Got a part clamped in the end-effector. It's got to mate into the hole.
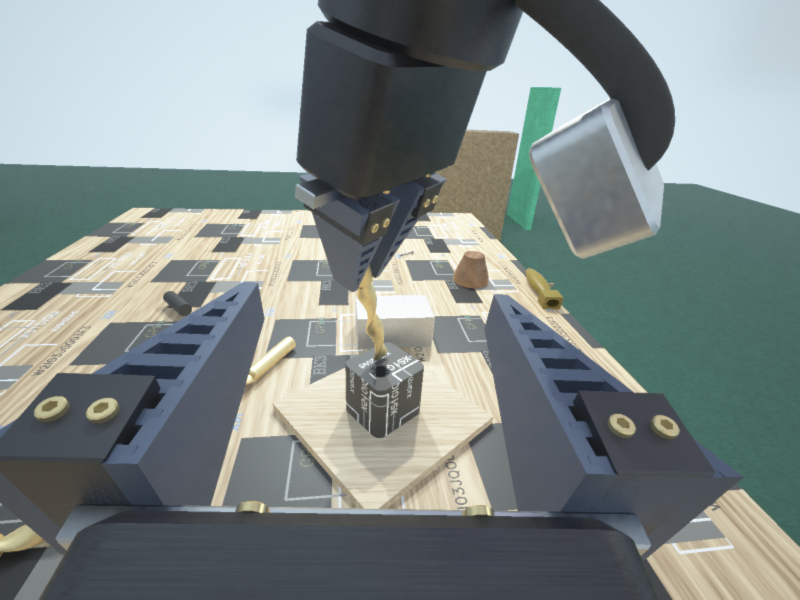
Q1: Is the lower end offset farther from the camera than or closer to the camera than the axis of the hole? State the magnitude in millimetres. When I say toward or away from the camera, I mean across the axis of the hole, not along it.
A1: 14.3 mm farther

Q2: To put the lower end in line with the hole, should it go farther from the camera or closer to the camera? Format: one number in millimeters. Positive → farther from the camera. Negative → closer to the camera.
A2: -14.3

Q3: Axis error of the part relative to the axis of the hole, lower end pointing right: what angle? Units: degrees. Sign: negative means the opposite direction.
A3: 10

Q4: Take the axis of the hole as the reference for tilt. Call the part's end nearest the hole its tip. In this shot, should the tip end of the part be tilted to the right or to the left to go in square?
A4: It should be tilted to the left.

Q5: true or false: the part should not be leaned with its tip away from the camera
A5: true

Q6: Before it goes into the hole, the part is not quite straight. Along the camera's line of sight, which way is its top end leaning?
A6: Toward the camera

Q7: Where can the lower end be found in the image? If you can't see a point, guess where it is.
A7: (380, 355)

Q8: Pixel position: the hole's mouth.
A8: (380, 370)

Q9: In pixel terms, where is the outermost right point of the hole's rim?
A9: (389, 371)

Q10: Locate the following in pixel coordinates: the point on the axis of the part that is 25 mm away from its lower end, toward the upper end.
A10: (374, 330)

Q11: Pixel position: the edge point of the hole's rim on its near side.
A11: (380, 376)

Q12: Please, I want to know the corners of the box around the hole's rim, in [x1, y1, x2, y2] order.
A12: [371, 365, 389, 376]

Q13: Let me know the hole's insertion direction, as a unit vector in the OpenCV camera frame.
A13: [-0.05, 0.88, 0.47]

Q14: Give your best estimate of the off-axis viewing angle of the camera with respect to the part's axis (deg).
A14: 41

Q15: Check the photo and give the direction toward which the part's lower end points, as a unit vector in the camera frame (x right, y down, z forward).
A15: [0.12, 0.74, 0.66]

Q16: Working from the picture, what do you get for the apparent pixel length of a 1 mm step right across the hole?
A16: 1.5

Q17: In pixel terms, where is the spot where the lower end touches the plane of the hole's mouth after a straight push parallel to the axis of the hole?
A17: (380, 358)

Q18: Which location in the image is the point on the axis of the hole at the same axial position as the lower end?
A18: (380, 367)

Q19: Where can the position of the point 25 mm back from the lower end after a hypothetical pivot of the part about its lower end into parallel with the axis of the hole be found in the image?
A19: (381, 324)
